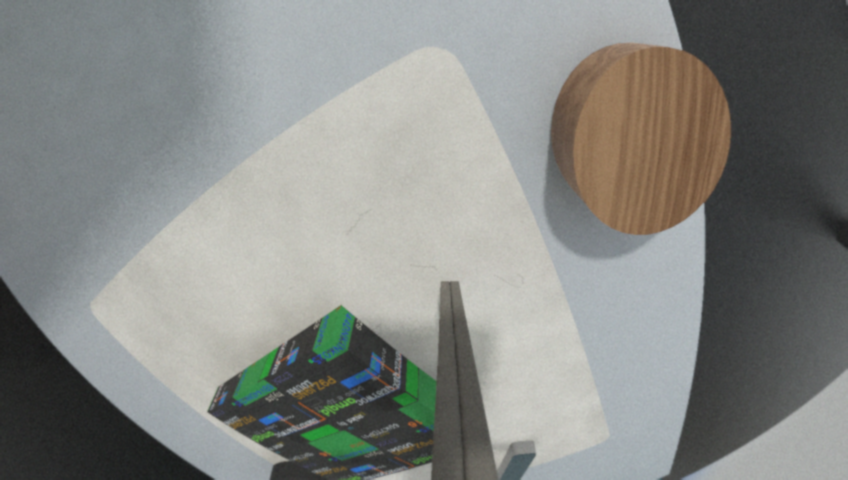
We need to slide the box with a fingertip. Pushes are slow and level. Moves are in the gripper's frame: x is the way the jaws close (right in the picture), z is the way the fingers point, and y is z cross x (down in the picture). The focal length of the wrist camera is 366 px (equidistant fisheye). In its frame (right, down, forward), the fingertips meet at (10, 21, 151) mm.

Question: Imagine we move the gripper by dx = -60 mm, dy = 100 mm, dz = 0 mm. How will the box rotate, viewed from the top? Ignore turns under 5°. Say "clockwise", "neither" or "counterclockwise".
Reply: neither

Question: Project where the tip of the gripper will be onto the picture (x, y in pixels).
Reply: (343, 415)

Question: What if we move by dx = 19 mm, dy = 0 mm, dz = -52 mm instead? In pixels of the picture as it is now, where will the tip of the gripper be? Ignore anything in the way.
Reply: (515, 391)
